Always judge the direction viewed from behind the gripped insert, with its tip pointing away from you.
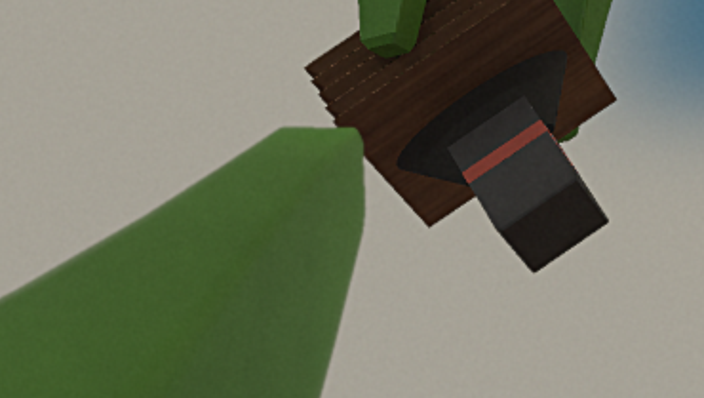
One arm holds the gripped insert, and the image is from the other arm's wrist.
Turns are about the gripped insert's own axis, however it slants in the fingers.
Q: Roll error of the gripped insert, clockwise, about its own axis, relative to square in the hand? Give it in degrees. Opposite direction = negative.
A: -16.5
